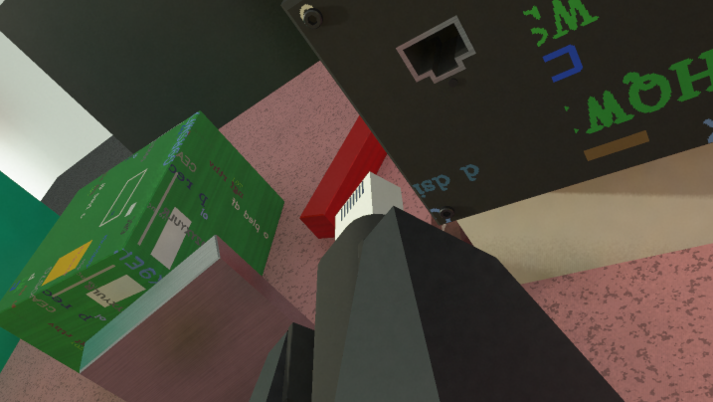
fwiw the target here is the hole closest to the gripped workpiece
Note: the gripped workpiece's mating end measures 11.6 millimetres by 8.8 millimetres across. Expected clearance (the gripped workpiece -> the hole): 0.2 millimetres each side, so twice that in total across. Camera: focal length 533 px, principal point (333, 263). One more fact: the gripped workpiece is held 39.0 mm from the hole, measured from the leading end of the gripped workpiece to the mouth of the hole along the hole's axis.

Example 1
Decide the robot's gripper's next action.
Tilt the gripped workpiece's back end 11 deg left and 9 deg farther from the camera, pivoting on its tip. Turn it 24 deg clockwise, as seen from its back end. Shift the gripped workpiece 7 mm right and 10 mm closer to the camera. Then slide it straight in.
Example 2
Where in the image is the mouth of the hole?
(435, 50)
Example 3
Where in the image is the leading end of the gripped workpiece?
(367, 201)
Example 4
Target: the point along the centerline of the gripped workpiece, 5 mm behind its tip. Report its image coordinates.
(368, 218)
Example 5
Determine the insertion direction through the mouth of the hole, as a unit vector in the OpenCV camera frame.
[0.21, -0.76, 0.61]
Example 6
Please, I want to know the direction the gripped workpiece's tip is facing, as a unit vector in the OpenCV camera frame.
[0.01, -0.69, 0.73]
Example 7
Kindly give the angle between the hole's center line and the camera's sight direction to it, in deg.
29 deg
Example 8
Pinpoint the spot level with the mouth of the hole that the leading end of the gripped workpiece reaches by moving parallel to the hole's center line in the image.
(397, 83)
